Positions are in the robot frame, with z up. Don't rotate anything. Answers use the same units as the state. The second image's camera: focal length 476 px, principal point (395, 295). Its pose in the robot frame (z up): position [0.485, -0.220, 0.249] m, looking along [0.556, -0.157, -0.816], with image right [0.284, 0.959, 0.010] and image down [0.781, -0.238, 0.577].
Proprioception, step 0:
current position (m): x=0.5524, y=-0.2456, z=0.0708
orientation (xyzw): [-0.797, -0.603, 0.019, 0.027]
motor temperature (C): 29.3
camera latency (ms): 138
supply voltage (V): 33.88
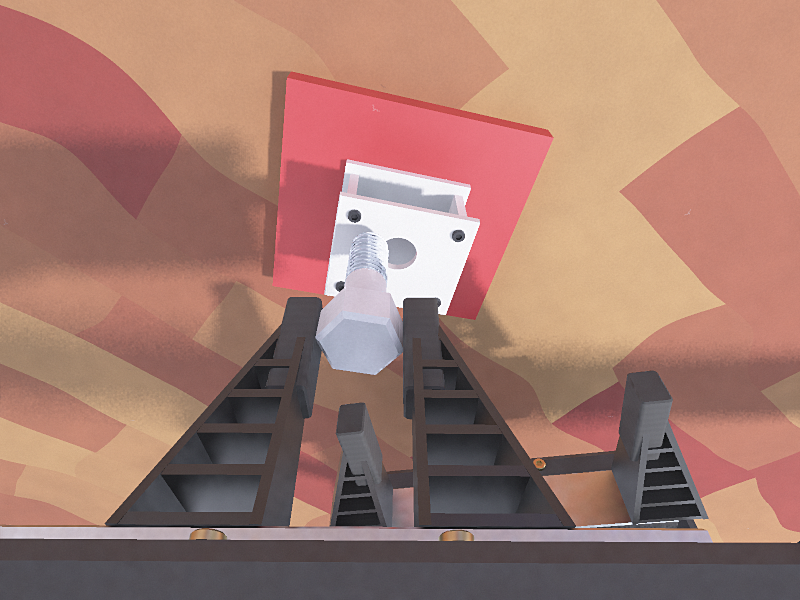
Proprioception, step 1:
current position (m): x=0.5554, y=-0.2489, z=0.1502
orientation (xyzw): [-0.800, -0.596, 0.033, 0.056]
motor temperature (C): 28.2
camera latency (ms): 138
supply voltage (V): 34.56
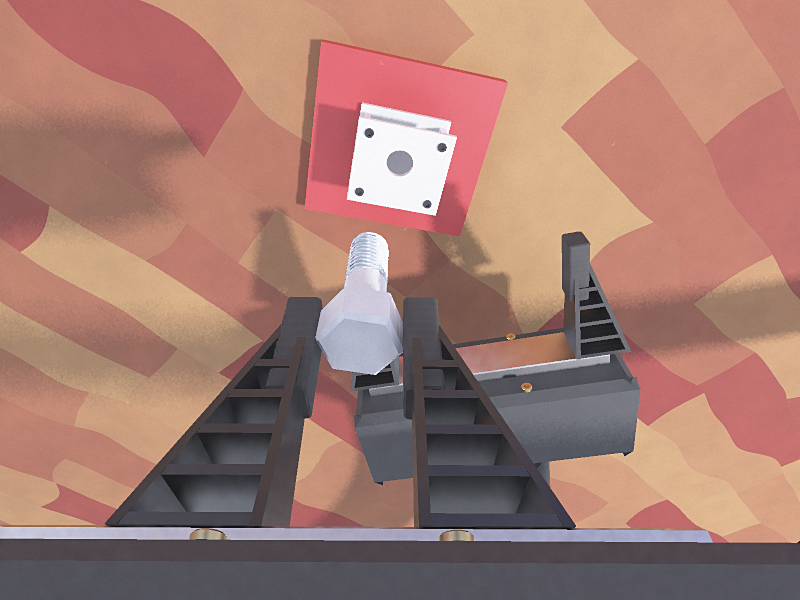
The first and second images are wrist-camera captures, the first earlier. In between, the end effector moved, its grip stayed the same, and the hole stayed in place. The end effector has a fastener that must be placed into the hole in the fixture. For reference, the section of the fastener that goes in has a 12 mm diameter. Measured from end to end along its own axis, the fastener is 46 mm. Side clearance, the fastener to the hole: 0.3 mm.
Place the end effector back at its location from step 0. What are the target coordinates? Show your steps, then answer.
Now at x=0.5554, y=-0.2489, z=0.1502
Move by x=-0.0030, y=0.0033, z=-0.0794
x: 0.5554 - 0.0030 = 0.5524
y: -0.2489 + 0.0033 = -0.2456
z: 0.1502 - 0.0794 = 0.0708
Answer: x=0.5524, y=-0.2456, z=0.0708
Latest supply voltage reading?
34.56 V
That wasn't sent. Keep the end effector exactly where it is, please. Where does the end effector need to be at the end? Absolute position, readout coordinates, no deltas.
x=0.5554, y=-0.2489, z=0.1502
